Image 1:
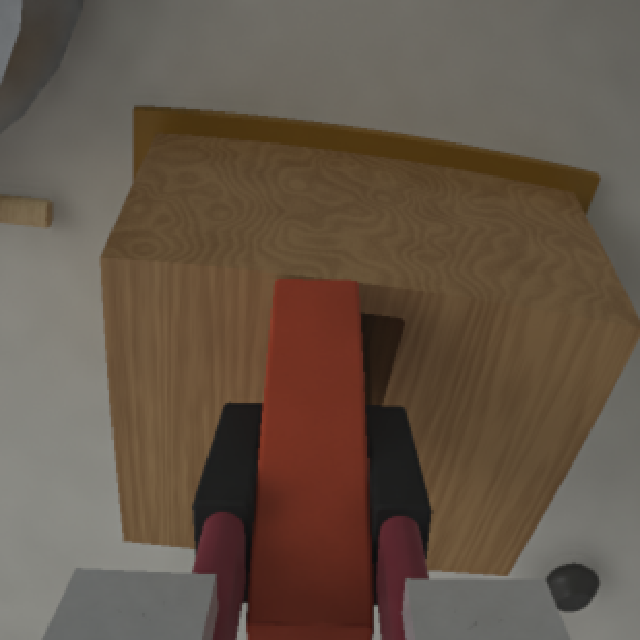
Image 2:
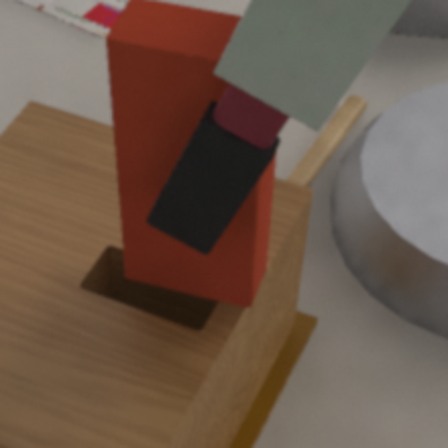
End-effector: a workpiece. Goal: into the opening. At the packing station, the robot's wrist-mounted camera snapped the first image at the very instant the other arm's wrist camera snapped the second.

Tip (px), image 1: (315, 348)
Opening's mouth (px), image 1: (349, 379)
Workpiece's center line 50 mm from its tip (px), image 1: (311, 554)
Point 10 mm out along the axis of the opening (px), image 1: (350, 412)
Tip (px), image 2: (196, 271)
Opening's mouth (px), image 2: (152, 286)
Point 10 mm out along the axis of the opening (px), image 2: (151, 260)
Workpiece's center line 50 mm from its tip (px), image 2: (196, 118)
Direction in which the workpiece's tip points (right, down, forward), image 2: [0.03, 0.58, 0.81]
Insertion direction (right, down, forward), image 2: [0.02, 0.58, 0.81]
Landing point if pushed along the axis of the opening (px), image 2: (196, 275)
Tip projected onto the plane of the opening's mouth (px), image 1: (315, 343)
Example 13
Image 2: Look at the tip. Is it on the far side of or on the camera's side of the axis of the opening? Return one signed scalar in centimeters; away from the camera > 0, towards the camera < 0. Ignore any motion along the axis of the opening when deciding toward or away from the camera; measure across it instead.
0.4
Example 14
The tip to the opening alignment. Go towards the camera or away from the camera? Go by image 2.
Towards
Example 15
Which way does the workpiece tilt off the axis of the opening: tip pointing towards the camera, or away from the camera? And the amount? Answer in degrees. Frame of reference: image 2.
0 degrees
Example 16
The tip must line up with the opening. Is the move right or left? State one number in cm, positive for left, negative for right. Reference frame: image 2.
1.1
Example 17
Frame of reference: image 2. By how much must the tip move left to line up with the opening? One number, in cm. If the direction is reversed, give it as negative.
1.1
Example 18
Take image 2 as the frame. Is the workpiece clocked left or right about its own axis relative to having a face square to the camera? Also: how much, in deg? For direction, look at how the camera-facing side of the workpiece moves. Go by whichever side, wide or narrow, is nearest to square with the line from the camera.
Left, 18 degrees
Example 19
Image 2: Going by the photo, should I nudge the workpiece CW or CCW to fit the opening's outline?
Nudge it 7° CW.
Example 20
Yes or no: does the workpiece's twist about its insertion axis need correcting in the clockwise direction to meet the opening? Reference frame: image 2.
Yes
